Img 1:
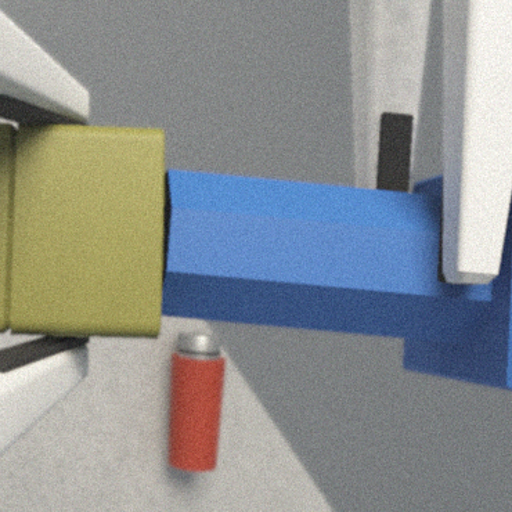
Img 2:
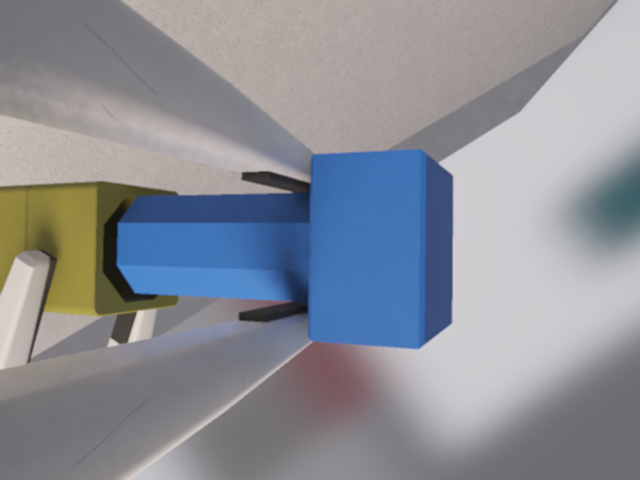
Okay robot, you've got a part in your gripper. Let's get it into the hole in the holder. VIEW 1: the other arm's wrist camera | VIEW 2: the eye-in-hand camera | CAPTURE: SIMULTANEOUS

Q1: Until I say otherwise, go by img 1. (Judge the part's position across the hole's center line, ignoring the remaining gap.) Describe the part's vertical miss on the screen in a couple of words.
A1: Too far down

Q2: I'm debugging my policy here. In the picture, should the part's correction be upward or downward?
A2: Upward

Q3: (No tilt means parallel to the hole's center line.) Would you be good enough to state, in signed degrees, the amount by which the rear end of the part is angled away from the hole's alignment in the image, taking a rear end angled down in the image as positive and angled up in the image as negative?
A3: +3.4°

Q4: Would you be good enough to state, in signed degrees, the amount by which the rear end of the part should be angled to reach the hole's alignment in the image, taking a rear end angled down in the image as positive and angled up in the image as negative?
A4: -3.4°

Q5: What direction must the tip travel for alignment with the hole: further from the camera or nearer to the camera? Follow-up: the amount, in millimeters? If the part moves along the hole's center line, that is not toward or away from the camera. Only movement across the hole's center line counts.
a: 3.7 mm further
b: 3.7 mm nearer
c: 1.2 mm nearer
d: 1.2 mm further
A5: c

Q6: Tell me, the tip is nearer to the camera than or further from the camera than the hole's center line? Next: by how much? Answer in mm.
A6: Further, 1.2 mm
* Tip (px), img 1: (157, 244)
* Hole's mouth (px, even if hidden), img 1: (148, 239)
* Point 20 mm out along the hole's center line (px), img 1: (247, 242)
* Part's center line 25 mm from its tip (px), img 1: (281, 255)
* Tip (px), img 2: (149, 244)
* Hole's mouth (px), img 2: (141, 248)
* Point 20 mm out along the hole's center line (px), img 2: (196, 249)
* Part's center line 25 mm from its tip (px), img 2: (221, 245)
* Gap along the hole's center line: 2.2 mm
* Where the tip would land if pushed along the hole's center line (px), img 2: (143, 244)
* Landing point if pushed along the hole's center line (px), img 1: (147, 243)
